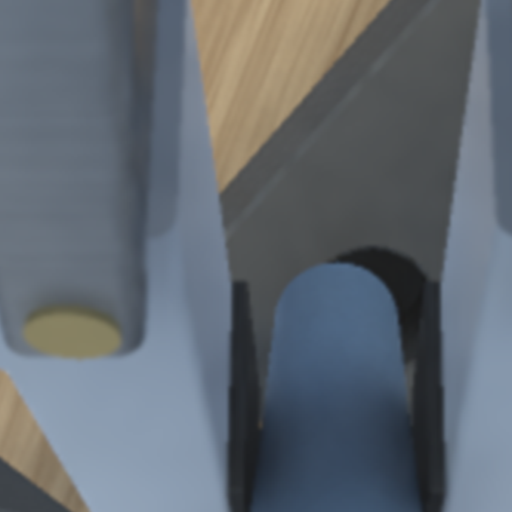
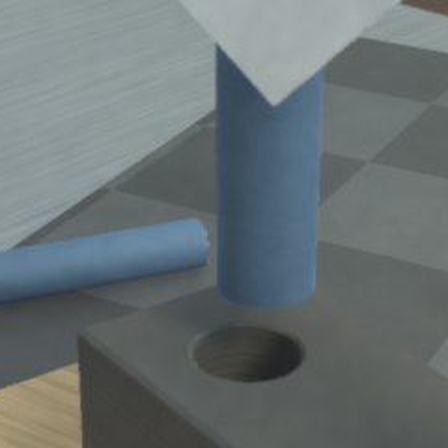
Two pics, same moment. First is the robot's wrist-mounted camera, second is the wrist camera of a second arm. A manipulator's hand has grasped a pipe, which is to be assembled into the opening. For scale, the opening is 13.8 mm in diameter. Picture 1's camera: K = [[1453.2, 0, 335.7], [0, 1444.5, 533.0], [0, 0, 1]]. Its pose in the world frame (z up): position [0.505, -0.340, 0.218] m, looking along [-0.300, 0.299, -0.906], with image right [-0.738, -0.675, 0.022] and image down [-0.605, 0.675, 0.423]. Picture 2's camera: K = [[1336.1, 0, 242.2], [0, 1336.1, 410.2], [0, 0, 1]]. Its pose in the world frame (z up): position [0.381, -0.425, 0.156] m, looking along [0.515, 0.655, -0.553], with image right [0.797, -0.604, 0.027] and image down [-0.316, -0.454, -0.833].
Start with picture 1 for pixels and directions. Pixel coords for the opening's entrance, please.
(371, 314)

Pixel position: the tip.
(336, 322)

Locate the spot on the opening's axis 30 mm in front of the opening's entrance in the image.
(386, 413)

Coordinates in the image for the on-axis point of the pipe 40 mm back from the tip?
(336, 488)

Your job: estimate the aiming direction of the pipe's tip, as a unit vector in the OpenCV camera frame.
[0.00, -0.44, 0.90]

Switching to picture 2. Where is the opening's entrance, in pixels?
(247, 350)

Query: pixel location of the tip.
(265, 284)

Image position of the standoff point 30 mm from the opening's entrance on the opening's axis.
(255, 122)

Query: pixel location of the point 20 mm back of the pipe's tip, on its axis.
(268, 130)

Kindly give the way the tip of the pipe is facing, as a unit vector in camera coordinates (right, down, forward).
[-0.01, 0.85, 0.53]

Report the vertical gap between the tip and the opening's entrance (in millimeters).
7.5 mm

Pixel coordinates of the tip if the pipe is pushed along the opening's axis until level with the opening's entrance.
(263, 337)

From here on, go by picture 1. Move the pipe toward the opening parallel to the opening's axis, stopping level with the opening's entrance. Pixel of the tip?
(334, 301)

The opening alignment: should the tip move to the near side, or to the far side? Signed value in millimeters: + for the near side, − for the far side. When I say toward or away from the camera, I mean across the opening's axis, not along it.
-1.8

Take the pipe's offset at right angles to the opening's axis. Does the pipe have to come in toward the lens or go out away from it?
out

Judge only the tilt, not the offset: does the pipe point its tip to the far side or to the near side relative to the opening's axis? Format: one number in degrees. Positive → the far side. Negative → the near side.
-1

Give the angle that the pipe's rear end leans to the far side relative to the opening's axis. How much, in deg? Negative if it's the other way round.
1

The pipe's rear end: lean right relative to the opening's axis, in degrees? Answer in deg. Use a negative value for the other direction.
-1

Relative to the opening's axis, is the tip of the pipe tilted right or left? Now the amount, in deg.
Right, 1°

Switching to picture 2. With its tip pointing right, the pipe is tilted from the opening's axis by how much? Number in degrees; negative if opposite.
1

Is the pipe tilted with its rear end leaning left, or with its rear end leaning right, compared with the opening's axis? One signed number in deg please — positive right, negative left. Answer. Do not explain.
-1
